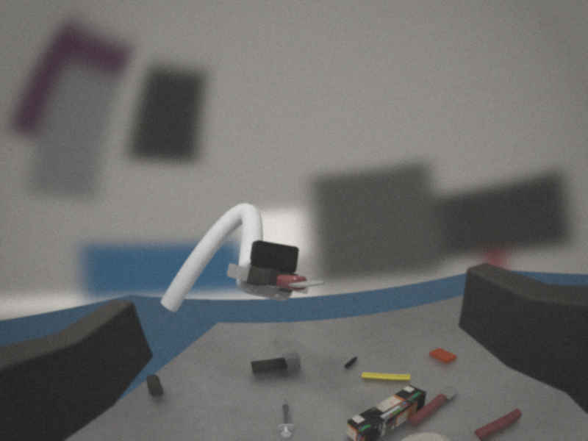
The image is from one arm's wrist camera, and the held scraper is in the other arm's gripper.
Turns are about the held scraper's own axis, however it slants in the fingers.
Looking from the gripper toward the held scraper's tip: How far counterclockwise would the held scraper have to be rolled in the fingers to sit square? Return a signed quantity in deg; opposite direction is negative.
18

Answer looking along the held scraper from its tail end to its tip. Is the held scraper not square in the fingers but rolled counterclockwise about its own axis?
No

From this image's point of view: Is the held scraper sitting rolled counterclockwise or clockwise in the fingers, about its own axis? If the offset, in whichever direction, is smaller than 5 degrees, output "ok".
Counterclockwise

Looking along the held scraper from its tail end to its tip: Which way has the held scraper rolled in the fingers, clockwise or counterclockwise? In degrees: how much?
18 degrees clockwise
